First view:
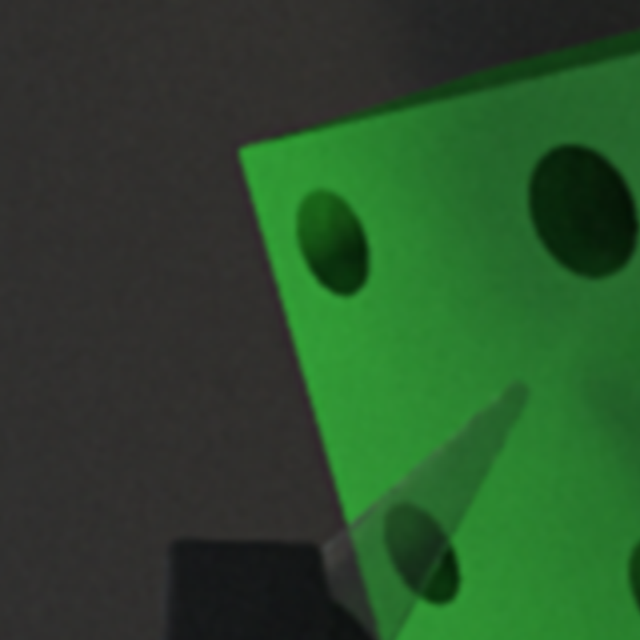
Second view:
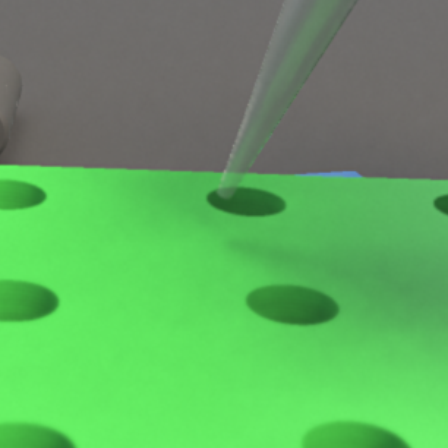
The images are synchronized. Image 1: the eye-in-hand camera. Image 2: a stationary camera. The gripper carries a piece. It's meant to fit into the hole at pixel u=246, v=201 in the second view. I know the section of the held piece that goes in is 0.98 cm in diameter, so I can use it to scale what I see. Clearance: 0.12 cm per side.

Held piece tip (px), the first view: x=520, y=390
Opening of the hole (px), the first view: x=581, y=212
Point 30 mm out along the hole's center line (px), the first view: x=317, y=321
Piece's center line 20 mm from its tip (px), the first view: x=419, y=515
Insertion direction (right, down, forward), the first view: [0.80, -0.30, 0.51]
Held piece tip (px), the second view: x=223, y=194
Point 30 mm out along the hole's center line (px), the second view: x=266, y=9
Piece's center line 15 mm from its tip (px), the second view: x=267, y=106
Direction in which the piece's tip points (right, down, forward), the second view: [-0.41, 0.80, 0.43]
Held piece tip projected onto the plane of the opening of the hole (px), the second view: x=219, y=237
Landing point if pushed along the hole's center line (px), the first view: x=569, y=366

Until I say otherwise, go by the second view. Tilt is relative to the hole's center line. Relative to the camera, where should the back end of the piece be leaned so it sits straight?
Away from the camera

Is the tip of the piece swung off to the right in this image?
No.

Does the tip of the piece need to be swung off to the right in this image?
Yes.

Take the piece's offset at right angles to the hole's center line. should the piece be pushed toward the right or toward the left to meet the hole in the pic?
toward the right

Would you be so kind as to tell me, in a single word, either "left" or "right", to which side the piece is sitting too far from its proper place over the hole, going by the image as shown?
left

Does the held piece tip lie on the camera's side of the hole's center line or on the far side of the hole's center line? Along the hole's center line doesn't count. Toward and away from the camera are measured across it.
Camera's side
